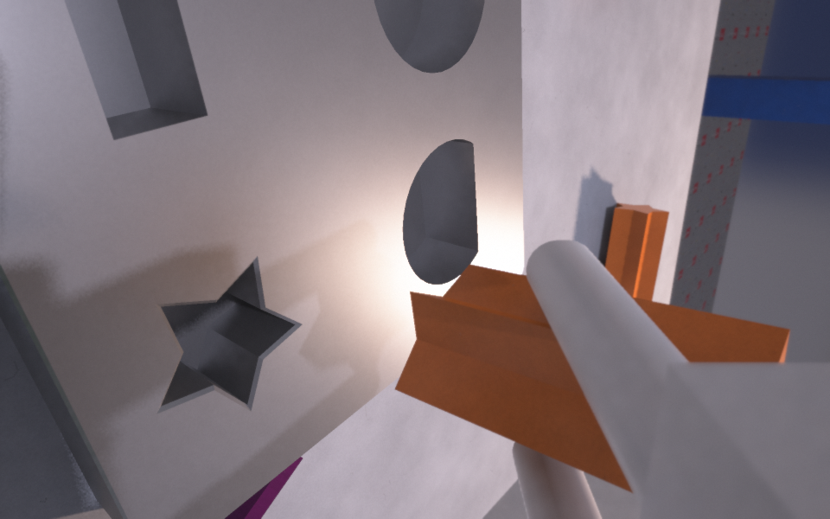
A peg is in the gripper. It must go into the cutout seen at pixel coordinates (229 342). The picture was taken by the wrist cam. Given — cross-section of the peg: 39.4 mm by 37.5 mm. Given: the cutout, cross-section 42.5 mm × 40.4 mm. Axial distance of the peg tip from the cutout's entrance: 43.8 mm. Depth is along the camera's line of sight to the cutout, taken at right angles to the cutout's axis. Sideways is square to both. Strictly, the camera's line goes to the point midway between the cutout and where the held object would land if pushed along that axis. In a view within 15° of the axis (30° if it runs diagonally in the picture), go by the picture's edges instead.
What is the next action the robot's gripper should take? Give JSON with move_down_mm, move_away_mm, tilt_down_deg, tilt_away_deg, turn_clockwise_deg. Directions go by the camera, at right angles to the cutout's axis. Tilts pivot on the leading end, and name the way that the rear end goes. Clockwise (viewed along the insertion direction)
{"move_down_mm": 25.8, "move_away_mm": -26.6, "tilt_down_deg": 3, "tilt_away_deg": 3, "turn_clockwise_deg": -9}
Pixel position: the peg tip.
(444, 336)
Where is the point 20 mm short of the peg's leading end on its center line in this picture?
(508, 357)
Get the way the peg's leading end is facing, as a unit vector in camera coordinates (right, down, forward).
[-0.74, -0.16, 0.65]
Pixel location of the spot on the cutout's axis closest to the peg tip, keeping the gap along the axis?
(339, 407)
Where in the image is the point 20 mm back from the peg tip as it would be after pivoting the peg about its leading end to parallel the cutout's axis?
(509, 362)
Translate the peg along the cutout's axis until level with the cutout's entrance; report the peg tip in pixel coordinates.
(334, 291)
